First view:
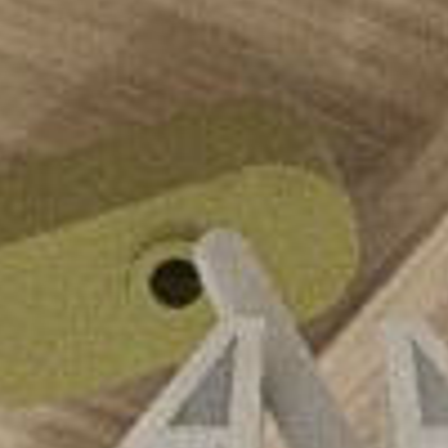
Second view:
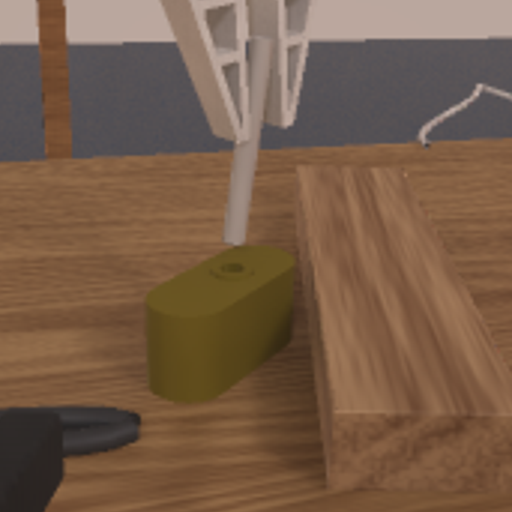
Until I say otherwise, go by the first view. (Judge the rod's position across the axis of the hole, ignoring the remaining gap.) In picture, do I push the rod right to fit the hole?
No
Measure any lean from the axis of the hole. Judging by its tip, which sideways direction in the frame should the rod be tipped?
Right
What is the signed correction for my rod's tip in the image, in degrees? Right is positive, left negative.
8.2°
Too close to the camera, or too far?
Too close.
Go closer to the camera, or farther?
Farther.
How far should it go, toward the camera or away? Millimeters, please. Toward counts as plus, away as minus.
-6 mm
